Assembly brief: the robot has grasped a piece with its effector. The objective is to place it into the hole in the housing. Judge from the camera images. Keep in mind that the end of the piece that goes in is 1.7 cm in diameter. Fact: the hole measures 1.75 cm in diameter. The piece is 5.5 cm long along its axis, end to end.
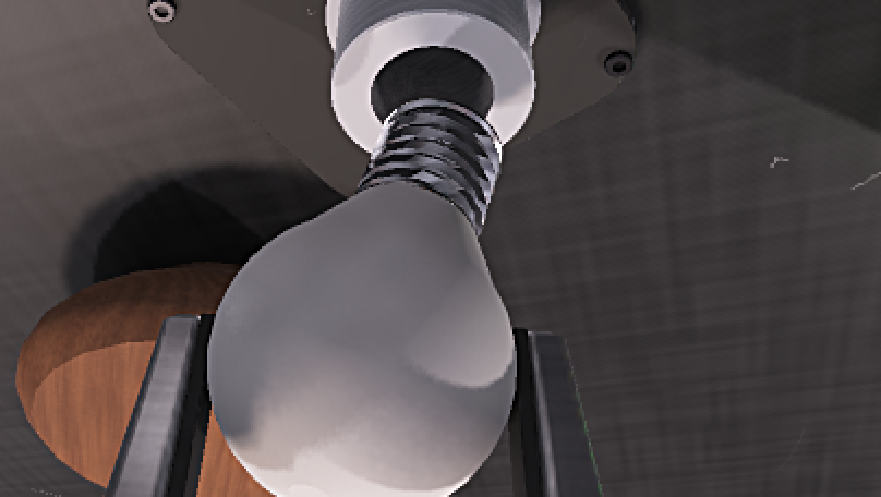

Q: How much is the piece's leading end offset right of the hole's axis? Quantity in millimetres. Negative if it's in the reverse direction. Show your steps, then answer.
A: Leading end at (443, 144), hole at (431, 96)
Gap along the axis ≈ 10.4 mm
Pushed straight in, it lands at (442, 94)
Its miss has a component of 10.8 px right
Scale that way ≈ 7.1 px/mm
Offset = 10.8 / 7.1 = 1.5 mm
Answer: 1.5
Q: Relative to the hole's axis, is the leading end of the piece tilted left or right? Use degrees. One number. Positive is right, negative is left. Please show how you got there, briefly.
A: Leading end at (443, 144)
50 mm back along its center line: (325, 459)
If it were straight, that would be at (446, 478)
The difference has a component of 120.8 px left
At about 9.69 px/mm, that's 120.8 / 9.69 = 12.5 mm
Its tail end leans asin(12.5 / 50) = 14° that way, so its leading end points right
Answer: 14
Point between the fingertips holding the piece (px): (362, 337)
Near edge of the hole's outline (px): (431, 46)
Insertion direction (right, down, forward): [0.07, -0.78, 0.62]
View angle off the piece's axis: 44°
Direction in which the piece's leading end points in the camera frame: [0.31, -0.75, 0.58]
